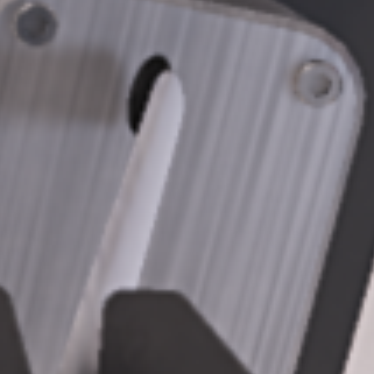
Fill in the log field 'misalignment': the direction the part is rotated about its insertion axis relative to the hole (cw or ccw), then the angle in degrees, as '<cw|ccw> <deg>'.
ccw 9
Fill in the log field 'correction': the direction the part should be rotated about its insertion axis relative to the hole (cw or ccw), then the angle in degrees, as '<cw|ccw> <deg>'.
cw 9
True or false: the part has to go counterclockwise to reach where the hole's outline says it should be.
False.
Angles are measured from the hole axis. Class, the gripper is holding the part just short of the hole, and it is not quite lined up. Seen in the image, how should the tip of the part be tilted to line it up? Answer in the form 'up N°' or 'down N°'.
down 7°
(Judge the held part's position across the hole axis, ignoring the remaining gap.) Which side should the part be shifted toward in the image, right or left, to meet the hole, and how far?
Left, 1 mm
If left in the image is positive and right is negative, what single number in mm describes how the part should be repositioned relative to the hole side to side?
+1 mm
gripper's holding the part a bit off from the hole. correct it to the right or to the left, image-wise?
to the left
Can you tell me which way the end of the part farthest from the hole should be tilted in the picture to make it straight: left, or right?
Right
